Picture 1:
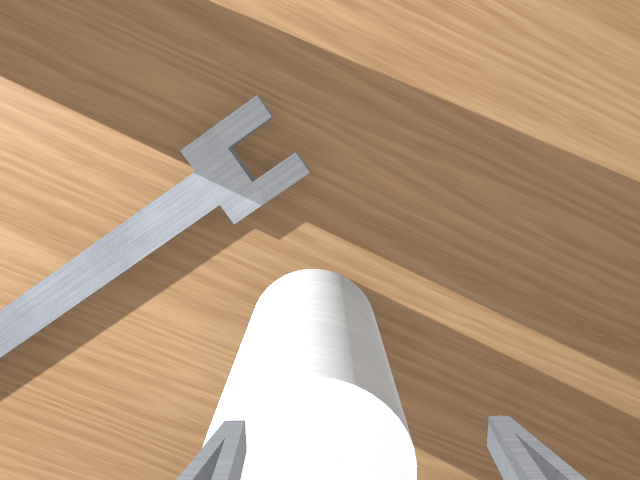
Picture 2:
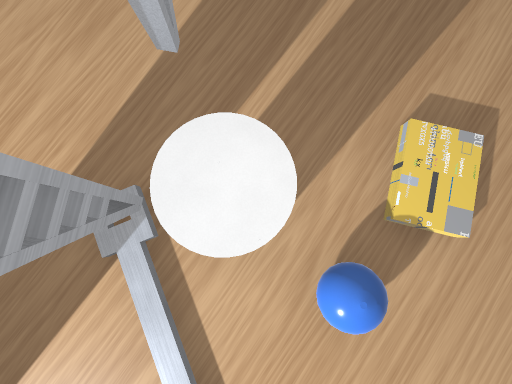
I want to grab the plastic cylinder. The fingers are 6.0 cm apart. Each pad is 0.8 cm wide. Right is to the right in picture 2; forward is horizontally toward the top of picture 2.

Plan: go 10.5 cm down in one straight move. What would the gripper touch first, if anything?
The plastic cylinder
